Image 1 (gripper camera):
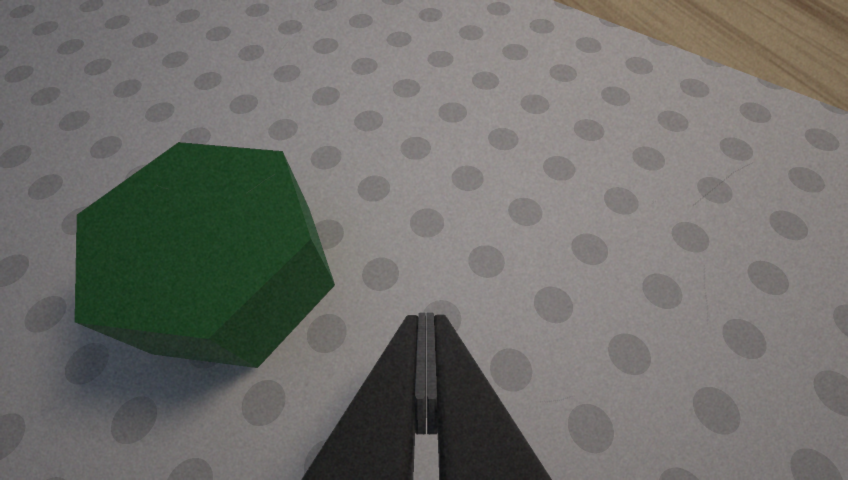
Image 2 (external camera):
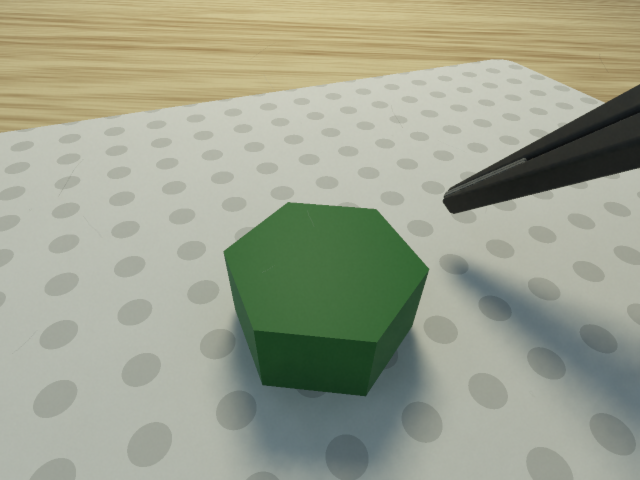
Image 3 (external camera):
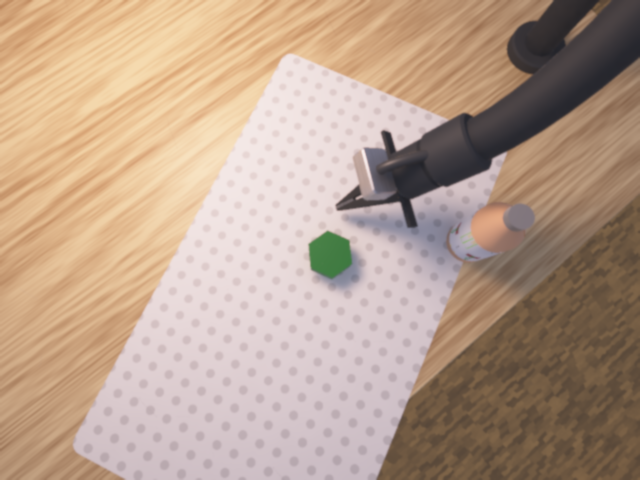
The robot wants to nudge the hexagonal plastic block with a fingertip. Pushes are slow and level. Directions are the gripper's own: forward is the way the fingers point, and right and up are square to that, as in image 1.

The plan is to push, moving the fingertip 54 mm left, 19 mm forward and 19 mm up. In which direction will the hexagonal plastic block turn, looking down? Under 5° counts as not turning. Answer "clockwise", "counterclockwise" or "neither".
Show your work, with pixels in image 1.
The push goes from (426, 326) to (248, 241).
In image 1, it goes mostly left.
The center of mass is at (217, 253). Projected to the push's height, it's at (206, 241).
The push's line passes above the center of mass.
Pushing left, above the center of mass, turns it counterclockwise.
Answer: counterclockwise
